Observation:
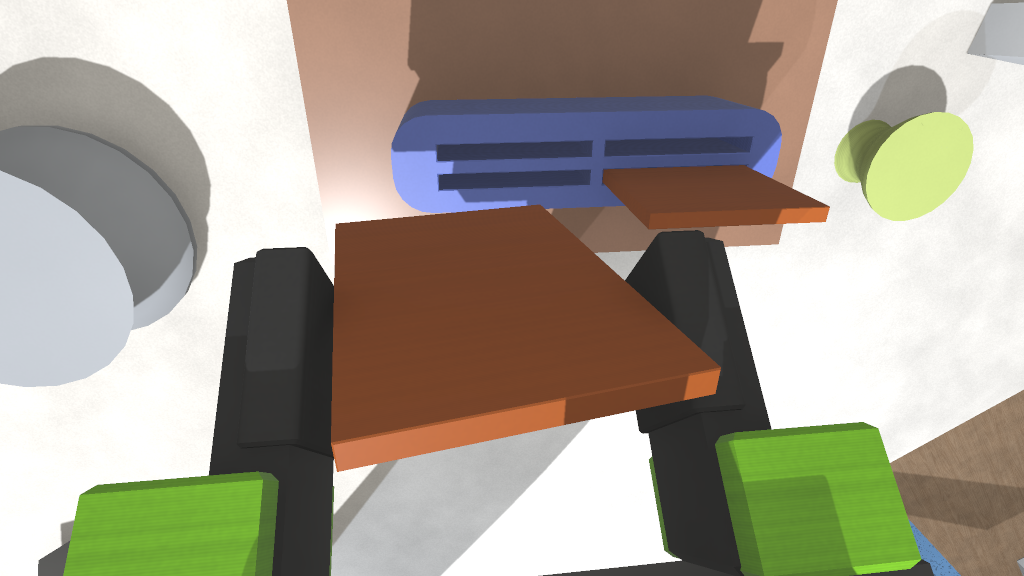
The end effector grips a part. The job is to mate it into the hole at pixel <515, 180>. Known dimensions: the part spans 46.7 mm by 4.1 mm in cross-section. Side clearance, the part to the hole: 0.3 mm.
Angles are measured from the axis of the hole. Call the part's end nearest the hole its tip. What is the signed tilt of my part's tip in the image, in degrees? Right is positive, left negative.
-9.8°
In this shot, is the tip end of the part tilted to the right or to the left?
It's tilted to the left.
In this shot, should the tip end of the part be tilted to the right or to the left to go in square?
It should be tilted to the right.
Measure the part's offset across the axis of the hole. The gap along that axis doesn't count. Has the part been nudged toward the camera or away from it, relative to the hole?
Toward it
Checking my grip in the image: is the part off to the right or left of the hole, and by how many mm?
Left, 21.0 mm
